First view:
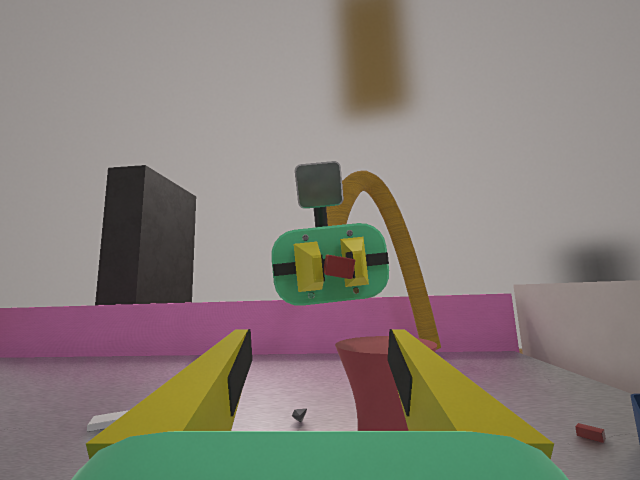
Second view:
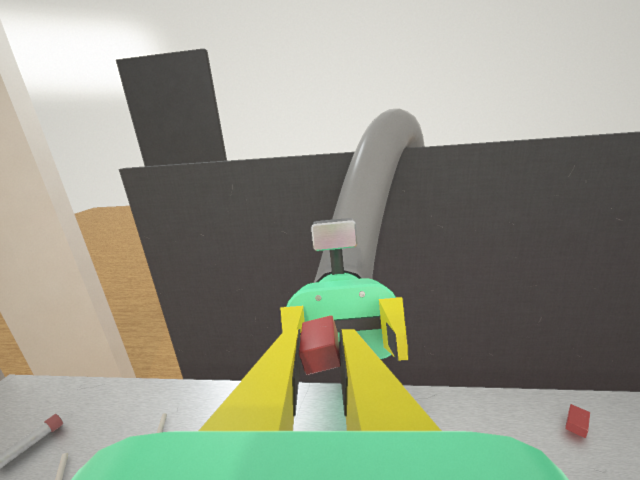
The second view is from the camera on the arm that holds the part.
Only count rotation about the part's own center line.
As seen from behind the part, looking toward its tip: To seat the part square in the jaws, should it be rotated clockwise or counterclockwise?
clockwise
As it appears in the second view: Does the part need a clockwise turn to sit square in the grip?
yes
